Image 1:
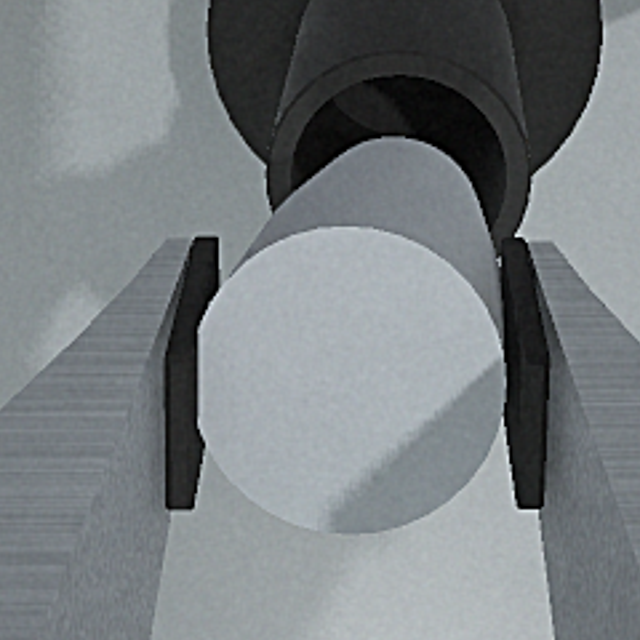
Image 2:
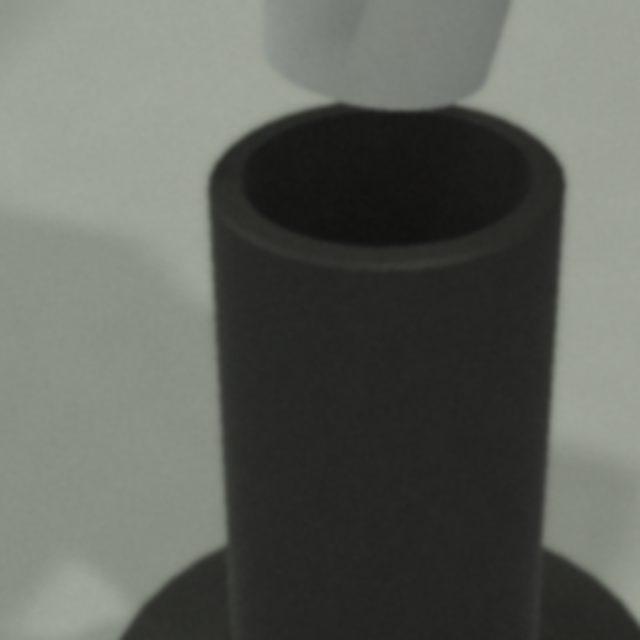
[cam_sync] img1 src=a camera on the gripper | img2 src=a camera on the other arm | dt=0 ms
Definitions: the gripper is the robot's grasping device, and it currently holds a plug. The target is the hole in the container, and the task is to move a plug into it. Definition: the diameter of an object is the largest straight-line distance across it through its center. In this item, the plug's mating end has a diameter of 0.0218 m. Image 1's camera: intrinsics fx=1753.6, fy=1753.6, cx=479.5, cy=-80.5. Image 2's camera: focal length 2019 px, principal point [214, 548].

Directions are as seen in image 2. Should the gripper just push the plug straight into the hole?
Not yet. Tilt the plug's tail end 8 deg left, pivoting on its tip. Shift the plug 0.8 mm right and 0.6 mm toward the camera. Then slide it straight in.
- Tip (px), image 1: [394, 222]
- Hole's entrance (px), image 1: [398, 178]
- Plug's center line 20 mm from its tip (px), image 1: [376, 282]
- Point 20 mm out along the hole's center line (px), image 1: [395, 256]
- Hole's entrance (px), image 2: [385, 174]
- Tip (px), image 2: [375, 57]
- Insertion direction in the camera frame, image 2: [0.05, 0.79, 0.62]
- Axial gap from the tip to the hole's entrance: 9.3 mm
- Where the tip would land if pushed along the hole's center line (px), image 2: [375, 171]
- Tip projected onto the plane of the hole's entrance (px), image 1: [396, 187]
